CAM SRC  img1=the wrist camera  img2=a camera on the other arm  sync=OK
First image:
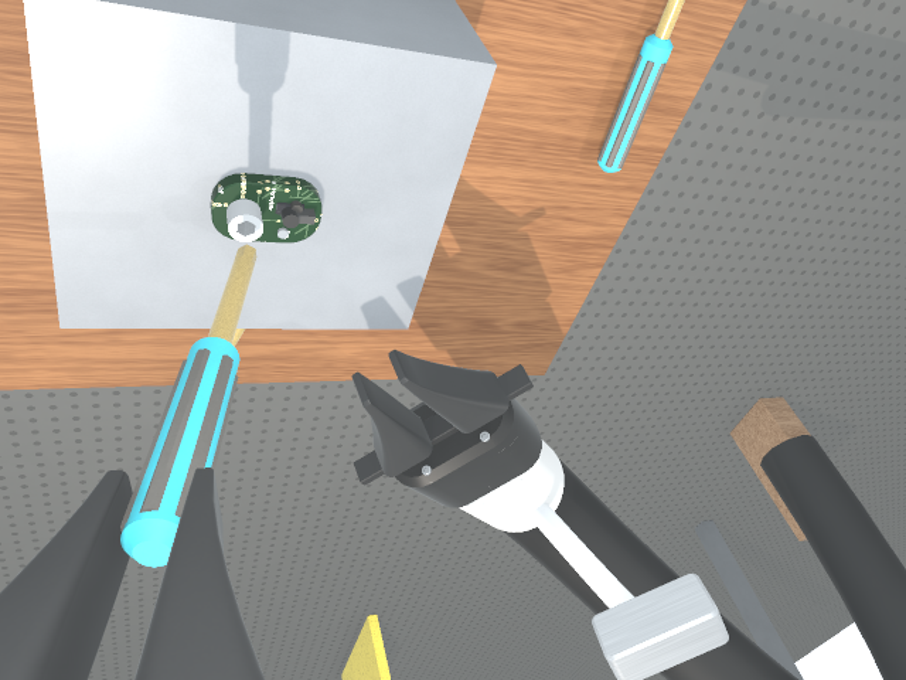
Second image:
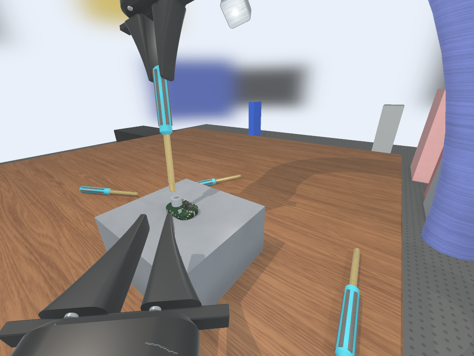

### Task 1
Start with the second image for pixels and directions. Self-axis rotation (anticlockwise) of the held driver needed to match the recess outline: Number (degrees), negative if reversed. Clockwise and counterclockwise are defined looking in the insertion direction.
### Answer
-11.0

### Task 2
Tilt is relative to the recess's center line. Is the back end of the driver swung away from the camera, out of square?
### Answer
Yes

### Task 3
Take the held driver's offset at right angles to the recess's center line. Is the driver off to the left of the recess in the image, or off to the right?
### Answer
It's off to the left.

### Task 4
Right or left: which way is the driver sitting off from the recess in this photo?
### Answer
left

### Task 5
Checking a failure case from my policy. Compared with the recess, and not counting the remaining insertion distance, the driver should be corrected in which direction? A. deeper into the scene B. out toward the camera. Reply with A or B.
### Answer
A

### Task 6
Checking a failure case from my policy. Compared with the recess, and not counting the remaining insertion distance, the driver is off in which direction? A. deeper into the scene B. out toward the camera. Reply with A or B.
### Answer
B

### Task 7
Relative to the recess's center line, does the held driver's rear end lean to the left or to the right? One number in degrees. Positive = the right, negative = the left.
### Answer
2.7
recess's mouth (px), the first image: (246, 228)
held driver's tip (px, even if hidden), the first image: (247, 252)
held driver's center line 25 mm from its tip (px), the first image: (237, 285)
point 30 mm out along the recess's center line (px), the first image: (254, 284)
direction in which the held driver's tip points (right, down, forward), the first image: [-0.10, -0.53, 0.84]
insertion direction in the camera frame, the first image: [-0.27, -0.72, 0.64]
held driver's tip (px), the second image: (172, 191)
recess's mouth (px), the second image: (176, 197)
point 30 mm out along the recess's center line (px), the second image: (172, 174)
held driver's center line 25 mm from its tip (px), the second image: (170, 169)
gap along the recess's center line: 9.7 mm
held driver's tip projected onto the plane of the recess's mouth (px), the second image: (173, 198)
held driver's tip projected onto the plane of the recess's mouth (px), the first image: (245, 235)

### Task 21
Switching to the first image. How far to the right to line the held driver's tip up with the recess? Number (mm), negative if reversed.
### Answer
0.6
